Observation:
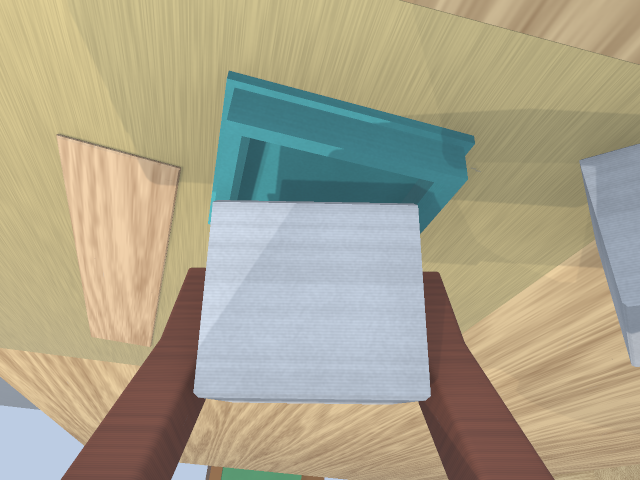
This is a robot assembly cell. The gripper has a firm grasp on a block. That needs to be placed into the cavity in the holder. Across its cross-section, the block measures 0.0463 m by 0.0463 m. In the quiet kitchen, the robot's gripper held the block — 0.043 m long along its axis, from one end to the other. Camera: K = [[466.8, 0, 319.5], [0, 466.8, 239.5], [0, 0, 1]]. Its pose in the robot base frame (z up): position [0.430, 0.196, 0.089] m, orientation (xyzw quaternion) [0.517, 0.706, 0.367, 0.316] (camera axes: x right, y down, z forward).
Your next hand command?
Tilt the block's back end 4 degrees to the left and 12 degrees nearer to the camera, pivoting on its leading end. Twist it 14 degrees clockwise, as seen from its back end. Move the block 0.9 mm to the right and 1.4 mm further from the camera. Then guide it straight in.

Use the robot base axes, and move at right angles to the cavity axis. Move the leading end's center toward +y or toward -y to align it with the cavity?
+y

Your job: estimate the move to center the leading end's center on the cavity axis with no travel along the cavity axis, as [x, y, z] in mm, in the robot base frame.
[1.1, 1.2, 0.0]

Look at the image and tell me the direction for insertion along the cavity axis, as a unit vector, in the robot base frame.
[0.00, 0.00, -1.00]

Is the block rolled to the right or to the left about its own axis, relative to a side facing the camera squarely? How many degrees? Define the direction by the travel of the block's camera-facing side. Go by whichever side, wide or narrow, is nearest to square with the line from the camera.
0 degrees

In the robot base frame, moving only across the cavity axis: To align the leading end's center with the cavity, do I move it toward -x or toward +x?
+x

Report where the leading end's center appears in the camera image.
[315, 236]

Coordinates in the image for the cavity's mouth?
[319, 219]

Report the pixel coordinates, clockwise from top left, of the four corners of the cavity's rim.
[249, 143], [435, 188], [368, 271], [227, 243]

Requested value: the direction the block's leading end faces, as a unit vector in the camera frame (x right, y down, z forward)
[0.01, -0.94, 0.35]

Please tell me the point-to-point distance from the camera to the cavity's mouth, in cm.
13.2 cm

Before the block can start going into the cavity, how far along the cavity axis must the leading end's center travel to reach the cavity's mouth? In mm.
6.8 mm

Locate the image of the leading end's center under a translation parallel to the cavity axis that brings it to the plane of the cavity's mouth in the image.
[316, 216]

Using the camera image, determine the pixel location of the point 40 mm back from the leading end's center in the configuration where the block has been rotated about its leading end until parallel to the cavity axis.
[302, 384]
